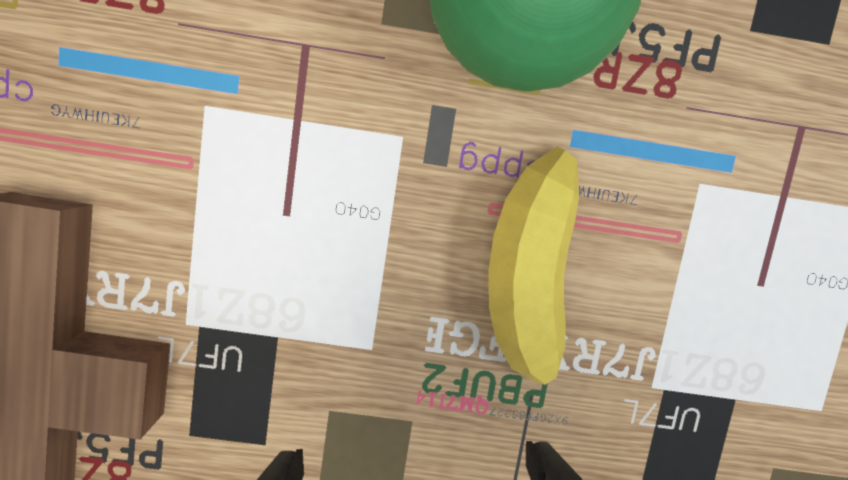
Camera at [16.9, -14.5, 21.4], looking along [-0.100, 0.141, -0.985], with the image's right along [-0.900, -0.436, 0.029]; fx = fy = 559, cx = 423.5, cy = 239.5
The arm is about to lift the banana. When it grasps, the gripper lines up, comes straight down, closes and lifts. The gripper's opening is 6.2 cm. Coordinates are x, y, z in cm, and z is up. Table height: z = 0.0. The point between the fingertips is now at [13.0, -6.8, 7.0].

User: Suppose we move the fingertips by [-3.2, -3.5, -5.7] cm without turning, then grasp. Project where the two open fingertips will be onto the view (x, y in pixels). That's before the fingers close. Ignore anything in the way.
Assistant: [446, 330] and [610, 326]

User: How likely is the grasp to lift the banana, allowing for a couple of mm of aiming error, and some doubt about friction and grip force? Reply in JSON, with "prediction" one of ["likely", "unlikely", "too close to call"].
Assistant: {"prediction": "too close to call"}

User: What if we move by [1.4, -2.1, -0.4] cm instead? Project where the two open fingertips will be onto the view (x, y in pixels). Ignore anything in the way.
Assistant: [292, 369] and [513, 362]

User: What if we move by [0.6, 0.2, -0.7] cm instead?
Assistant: [286, 443] and [498, 436]

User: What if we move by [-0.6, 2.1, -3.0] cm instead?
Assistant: [310, 468] and [492, 462]

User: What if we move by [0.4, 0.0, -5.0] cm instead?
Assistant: [319, 380] and [487, 375]

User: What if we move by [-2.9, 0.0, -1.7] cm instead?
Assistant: [399, 465] and [595, 458]
